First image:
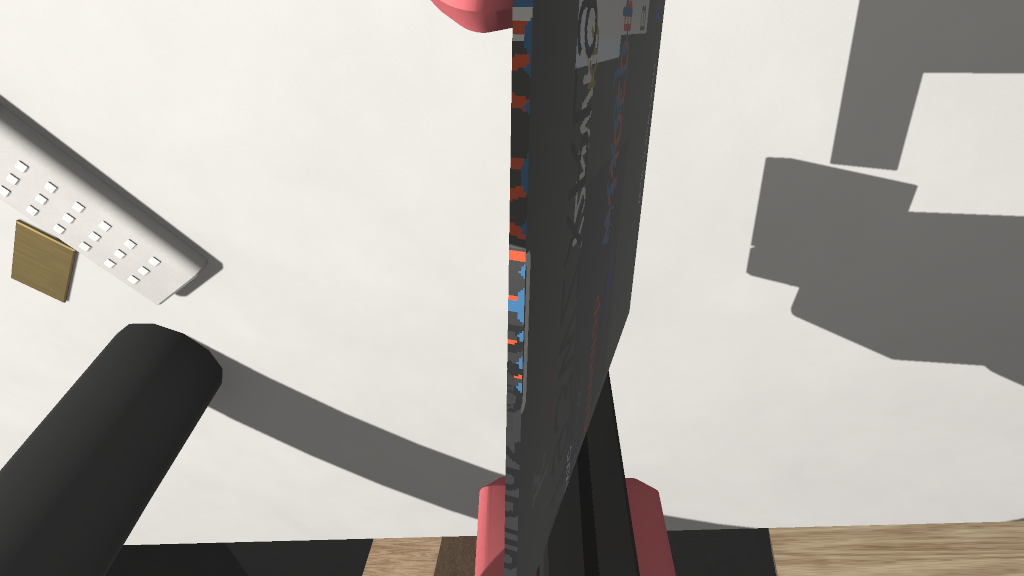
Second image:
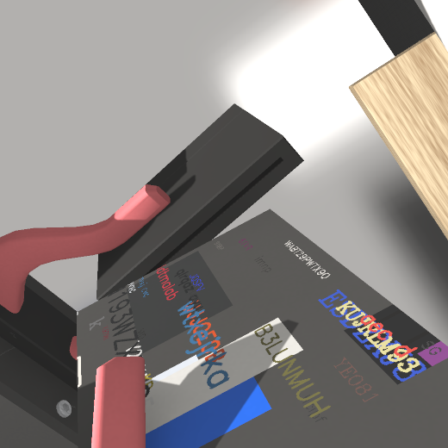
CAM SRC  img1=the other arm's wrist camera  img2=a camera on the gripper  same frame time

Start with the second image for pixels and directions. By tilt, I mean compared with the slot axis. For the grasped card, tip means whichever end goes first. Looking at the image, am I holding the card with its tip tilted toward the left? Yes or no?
Yes
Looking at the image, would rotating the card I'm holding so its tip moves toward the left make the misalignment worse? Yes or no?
Yes
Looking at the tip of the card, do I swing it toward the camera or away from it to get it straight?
Toward
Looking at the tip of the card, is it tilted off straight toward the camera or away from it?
Away
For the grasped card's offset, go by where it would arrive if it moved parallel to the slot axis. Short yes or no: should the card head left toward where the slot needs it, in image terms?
No
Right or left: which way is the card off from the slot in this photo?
It's off to the left.
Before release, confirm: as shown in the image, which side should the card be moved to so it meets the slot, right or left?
Right
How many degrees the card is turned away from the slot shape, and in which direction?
16° clockwise
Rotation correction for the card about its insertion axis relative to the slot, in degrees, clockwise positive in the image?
-16
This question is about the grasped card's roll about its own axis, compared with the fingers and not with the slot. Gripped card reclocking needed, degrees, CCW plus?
-26°
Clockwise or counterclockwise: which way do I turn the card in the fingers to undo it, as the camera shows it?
clockwise
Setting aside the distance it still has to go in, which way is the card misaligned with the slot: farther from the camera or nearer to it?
Farther
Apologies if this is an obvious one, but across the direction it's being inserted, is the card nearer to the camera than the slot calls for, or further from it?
further
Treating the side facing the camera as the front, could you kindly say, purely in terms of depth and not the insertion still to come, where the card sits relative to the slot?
Behind it
